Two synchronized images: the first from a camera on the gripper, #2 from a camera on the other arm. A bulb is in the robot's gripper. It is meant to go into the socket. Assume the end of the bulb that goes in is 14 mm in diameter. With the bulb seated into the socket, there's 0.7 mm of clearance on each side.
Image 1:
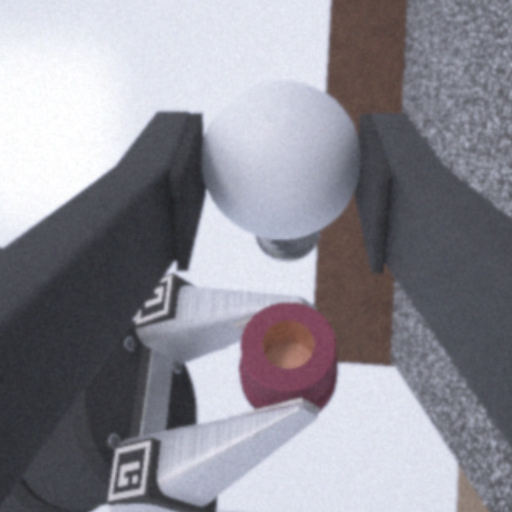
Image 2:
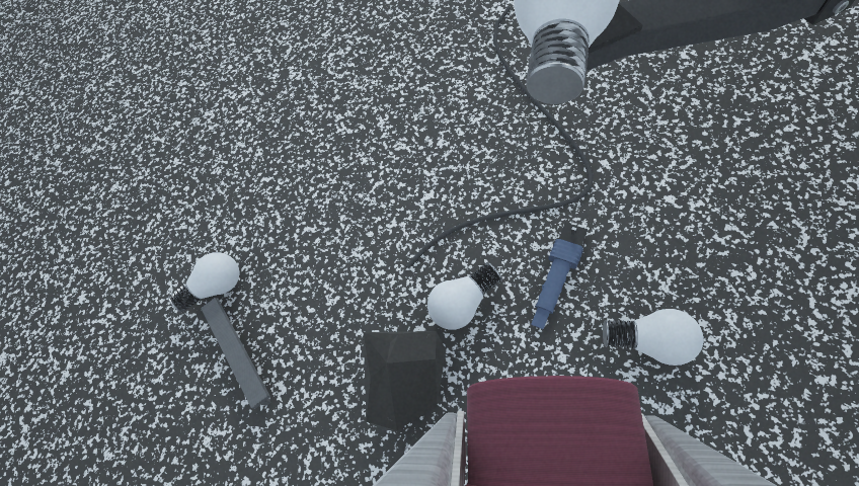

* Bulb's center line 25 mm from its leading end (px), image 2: (564, 10)
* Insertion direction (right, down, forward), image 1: [0.02, 0.62, 0.78]
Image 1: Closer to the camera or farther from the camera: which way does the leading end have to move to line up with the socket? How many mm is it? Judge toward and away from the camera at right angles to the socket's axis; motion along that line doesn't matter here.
Farther, 7.5 mm
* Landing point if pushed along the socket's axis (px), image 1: (289, 367)
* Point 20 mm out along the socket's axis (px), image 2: (539, 280)
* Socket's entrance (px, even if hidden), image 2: (548, 388)
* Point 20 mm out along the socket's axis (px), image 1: (287, 312)
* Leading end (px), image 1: (287, 232)
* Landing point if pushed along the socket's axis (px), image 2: (592, 389)
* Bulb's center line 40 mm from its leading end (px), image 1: (278, 129)
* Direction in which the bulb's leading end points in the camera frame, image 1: [0.05, 0.47, 0.88]
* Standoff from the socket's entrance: 69.3 mm
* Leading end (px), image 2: (554, 86)
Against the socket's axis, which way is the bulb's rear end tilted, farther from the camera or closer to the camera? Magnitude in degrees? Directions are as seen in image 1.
Closer, 10°
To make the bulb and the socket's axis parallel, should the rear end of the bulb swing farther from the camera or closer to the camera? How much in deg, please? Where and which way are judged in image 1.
Farther, 10°
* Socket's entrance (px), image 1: (288, 343)
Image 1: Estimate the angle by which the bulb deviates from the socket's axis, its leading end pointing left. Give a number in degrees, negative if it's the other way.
-2
